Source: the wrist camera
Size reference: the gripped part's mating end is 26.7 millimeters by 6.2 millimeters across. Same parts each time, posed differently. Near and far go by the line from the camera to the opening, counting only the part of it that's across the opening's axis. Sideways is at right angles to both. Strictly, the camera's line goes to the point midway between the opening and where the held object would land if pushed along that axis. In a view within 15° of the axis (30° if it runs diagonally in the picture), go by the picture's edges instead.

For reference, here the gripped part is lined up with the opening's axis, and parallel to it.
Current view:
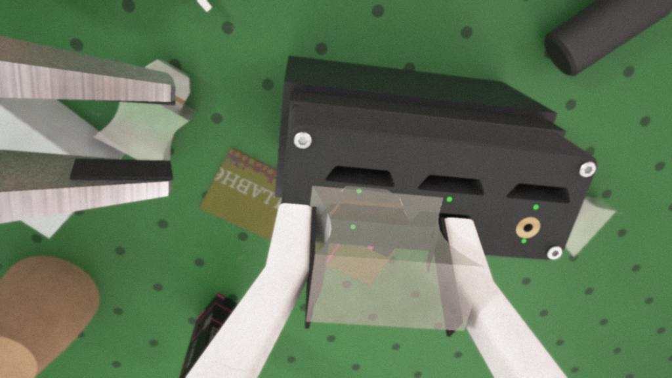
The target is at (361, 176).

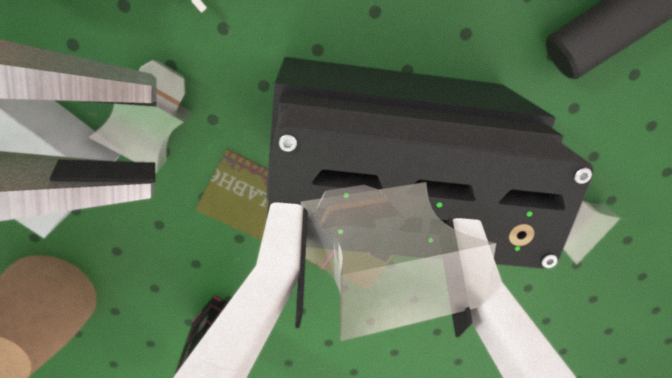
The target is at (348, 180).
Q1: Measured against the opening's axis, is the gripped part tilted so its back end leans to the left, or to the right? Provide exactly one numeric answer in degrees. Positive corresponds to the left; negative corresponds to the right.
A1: -16
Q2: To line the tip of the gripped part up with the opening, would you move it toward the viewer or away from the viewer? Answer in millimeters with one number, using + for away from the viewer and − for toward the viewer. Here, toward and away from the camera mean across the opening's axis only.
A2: 1
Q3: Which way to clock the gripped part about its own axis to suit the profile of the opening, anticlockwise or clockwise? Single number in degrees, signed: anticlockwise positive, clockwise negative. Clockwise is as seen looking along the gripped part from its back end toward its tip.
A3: -8
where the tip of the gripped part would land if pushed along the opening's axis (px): (343, 179)
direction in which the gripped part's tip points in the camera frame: [-0.31, -0.43, 0.85]

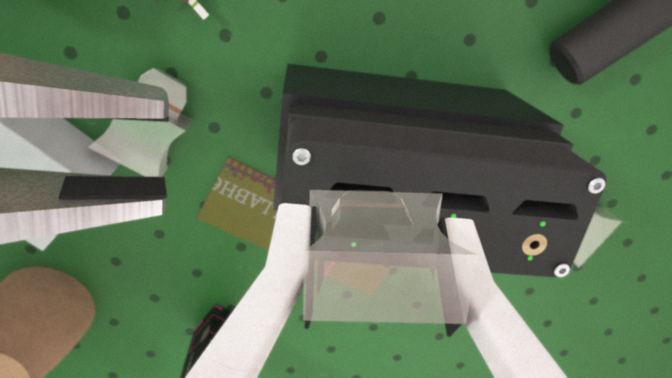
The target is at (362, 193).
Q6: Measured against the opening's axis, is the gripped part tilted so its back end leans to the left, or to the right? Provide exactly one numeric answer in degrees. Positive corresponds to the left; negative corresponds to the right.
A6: 2
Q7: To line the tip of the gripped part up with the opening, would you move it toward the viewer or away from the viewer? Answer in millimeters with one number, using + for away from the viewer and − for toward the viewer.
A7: 1
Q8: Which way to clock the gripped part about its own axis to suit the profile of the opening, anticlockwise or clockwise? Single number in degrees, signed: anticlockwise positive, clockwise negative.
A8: -5
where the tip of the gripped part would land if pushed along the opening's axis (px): (366, 188)
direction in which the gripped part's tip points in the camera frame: [-0.01, -0.38, 0.92]

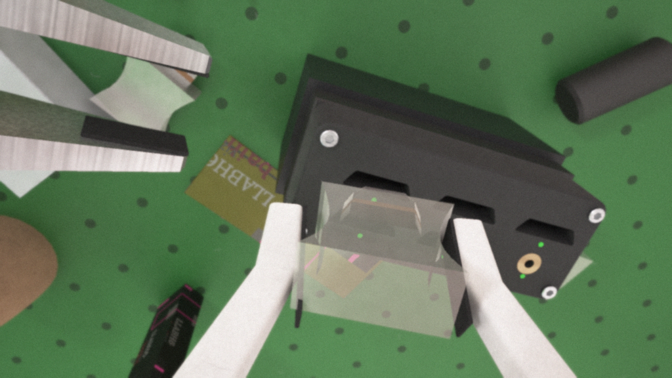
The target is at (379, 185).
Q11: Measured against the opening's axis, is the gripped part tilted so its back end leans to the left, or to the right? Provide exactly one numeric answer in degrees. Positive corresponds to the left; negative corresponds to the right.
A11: 10
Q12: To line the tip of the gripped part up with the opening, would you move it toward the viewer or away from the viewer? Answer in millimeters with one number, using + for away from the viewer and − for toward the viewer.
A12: 0
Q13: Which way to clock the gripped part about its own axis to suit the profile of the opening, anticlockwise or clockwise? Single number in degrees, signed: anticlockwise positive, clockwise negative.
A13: -11
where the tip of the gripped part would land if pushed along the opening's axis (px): (379, 184)
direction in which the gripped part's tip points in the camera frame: [0.13, -0.41, 0.90]

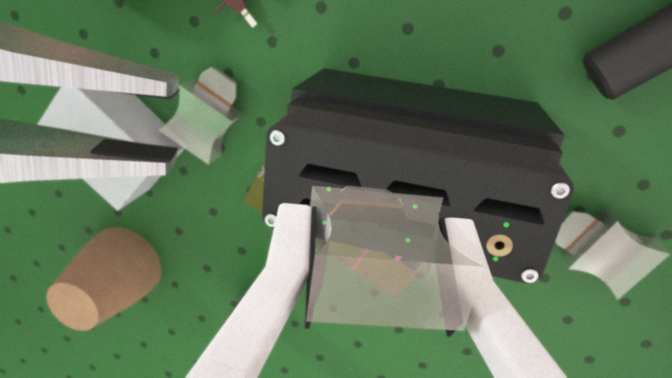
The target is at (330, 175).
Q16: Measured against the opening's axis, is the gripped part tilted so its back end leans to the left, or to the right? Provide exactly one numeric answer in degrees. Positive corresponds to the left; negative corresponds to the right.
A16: -15
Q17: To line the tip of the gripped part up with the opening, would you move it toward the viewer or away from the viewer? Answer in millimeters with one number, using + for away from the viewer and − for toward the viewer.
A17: 12
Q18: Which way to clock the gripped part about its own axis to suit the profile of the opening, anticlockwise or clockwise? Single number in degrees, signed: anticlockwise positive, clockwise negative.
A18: 1
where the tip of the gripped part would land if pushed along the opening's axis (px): (375, 168)
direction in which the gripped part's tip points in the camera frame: [-0.06, -0.44, 0.90]

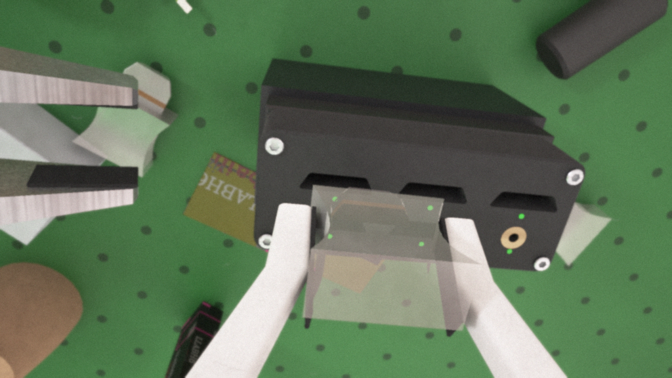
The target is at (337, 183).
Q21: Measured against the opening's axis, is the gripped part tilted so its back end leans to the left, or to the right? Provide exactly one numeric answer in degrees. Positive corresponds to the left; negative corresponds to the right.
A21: 1
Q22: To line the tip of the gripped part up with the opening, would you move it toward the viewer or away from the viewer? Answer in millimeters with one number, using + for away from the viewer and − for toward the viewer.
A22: -4
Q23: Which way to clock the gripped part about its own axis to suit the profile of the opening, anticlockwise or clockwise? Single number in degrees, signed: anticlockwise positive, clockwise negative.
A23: 0
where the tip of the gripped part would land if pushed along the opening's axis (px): (366, 186)
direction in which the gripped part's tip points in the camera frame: [-0.03, -0.41, 0.91]

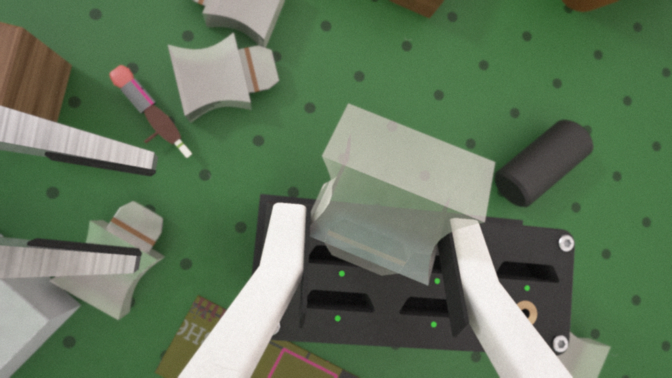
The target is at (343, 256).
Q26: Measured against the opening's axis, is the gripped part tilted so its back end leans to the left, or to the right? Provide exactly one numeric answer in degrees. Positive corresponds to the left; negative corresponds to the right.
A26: -4
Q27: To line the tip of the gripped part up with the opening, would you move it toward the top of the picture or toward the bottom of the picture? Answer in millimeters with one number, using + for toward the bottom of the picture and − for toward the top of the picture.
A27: 0
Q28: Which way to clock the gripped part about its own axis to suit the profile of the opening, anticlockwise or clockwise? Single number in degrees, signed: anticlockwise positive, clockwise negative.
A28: 20
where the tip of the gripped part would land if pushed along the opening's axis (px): (353, 257)
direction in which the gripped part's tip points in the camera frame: [-0.19, 0.56, 0.80]

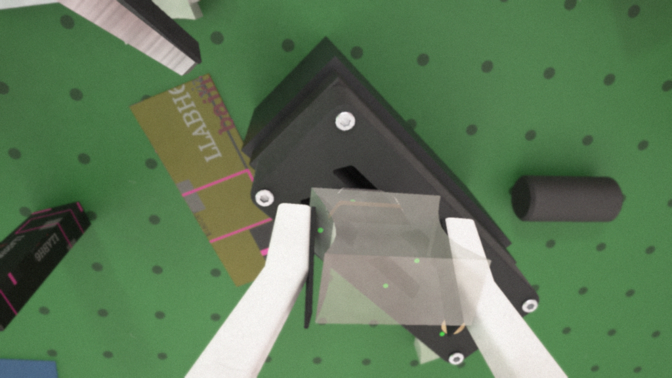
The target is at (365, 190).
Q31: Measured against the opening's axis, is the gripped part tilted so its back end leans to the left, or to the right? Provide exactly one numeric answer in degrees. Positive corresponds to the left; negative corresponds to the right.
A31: -3
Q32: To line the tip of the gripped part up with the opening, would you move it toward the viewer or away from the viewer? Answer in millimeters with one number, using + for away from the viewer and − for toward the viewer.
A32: -1
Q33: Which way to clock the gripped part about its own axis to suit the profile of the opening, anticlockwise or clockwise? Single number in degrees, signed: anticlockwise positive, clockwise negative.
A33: -39
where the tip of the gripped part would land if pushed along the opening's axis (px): (361, 193)
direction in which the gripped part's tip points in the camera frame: [-0.13, -0.41, 0.90]
